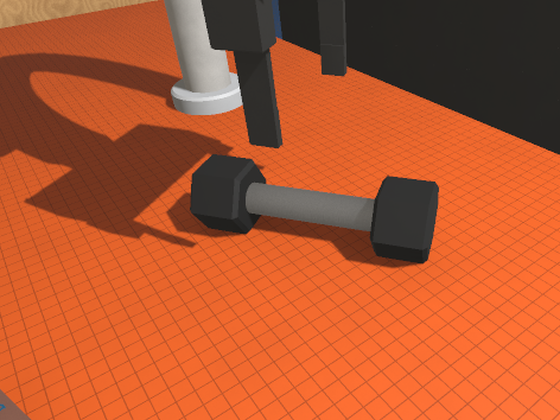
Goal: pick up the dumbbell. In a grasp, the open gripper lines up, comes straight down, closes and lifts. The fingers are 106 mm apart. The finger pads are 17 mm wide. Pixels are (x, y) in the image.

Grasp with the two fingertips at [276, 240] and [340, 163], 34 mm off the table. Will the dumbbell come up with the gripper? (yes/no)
no
